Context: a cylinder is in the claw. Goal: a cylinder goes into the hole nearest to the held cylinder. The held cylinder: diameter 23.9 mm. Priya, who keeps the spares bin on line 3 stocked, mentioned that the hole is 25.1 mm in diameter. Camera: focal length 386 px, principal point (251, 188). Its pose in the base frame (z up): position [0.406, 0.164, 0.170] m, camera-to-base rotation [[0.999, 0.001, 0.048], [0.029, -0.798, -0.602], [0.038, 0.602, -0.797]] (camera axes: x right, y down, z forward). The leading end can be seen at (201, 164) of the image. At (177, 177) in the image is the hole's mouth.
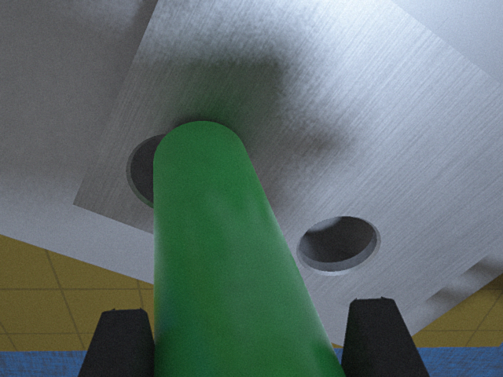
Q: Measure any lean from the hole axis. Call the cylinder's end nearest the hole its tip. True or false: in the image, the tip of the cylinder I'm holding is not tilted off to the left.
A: False
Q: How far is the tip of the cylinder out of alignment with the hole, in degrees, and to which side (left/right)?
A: 9 degrees, left
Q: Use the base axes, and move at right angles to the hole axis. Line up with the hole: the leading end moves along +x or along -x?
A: -x
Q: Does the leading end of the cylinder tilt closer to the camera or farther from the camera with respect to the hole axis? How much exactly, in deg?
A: farther, 6 degrees
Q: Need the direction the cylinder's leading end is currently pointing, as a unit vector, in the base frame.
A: [-0.17, -0.08, -0.98]
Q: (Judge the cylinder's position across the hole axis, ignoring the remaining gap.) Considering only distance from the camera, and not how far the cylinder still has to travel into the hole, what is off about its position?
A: It is too close to the camera
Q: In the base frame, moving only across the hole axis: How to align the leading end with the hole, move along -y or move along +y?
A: -y
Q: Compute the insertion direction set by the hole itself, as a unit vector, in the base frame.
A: [0.00, 0.00, -1.00]
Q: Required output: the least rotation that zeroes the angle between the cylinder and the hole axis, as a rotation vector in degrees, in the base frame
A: [4, -10, 0]
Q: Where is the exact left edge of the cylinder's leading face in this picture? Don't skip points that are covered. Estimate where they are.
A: (153, 159)
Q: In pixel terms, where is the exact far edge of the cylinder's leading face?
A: (195, 202)
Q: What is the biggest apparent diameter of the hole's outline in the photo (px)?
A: 94 px
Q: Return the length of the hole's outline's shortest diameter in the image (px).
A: 75 px
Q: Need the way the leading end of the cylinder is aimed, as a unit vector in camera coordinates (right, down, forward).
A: [-0.21, -0.53, 0.82]
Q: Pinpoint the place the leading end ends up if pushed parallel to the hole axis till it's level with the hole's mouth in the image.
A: (201, 159)
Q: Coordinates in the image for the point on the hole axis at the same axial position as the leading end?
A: (176, 182)
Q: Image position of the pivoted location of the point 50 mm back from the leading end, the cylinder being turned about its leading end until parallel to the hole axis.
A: (179, 344)
